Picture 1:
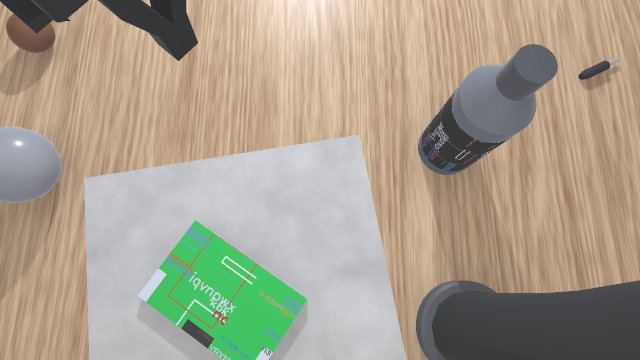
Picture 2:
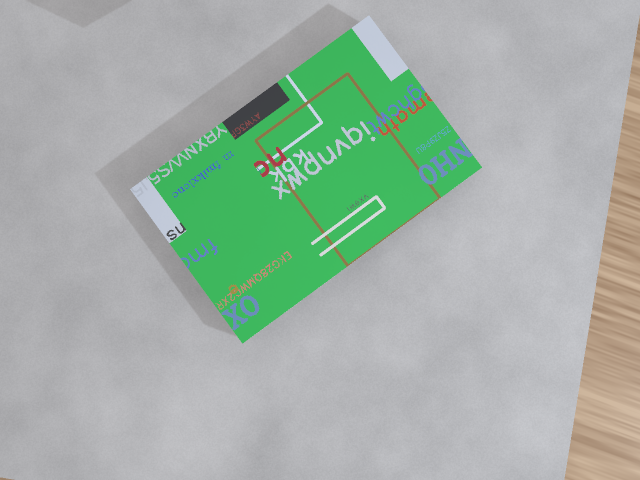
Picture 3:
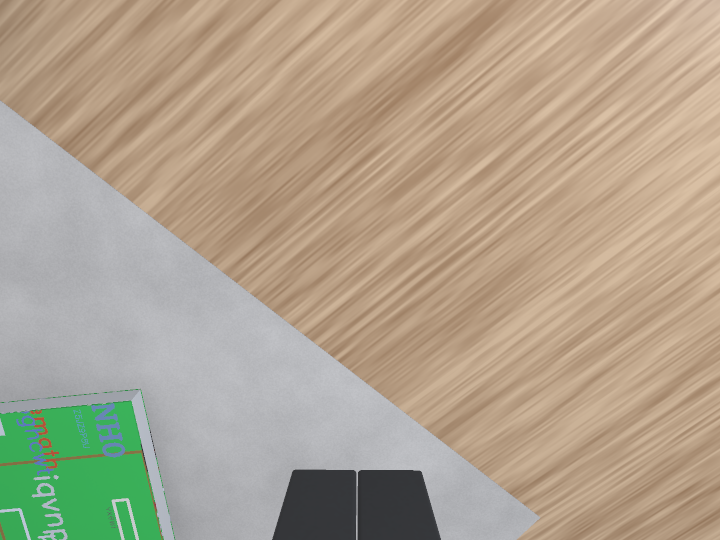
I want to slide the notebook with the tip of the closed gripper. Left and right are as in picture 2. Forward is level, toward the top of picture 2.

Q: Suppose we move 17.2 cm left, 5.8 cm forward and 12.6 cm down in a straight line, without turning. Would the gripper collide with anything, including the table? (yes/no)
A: no
